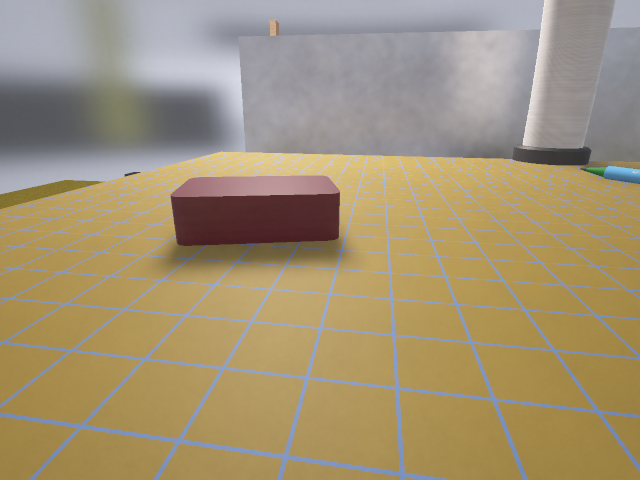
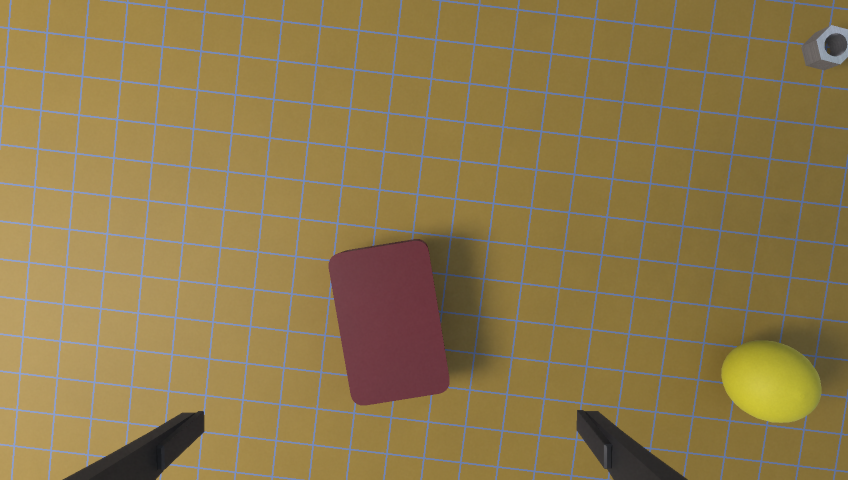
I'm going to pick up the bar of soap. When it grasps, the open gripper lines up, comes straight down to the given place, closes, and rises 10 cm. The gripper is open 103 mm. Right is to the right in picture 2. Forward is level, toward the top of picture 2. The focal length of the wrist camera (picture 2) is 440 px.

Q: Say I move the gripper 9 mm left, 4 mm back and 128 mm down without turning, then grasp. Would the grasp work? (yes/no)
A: yes

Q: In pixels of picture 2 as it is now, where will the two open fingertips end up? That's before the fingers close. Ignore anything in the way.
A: (301, 325) and (482, 324)
